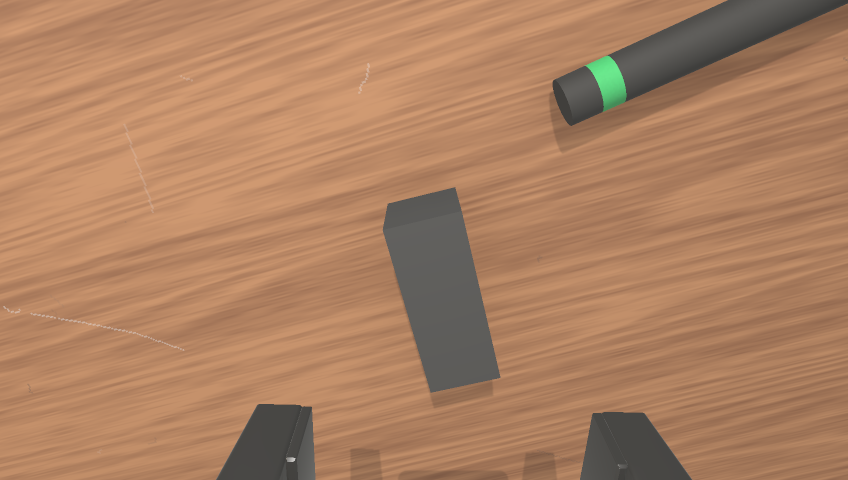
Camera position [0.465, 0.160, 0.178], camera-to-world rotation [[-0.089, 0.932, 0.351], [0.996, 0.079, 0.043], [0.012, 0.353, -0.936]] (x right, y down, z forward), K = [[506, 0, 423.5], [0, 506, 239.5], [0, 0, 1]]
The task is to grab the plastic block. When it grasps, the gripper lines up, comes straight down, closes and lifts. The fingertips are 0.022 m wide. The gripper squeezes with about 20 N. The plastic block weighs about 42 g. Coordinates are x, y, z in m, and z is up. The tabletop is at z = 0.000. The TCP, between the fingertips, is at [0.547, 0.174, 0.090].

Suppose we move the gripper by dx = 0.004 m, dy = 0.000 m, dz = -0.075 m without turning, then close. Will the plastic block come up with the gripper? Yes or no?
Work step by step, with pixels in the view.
Open fingertips: [353, 303] and [518, 308]
Their height above the table: 0.015 m
Way in: clear.
The fingers overlap it by 0.014 m from their tips.
Width at the pads: 0.030 m
Once gripped, the pads press on it head-on.
Weight: about 42 g
Center of mass: [443, 289], 0.007 m horizontally from the middle of where it's gripped
The pads can hold that.
Answer: Yes

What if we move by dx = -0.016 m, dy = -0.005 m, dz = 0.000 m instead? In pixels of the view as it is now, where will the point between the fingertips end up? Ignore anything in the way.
[436, 389]

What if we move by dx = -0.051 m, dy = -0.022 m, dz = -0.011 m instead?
[367, 209]

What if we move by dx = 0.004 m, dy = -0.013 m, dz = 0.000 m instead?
[388, 458]
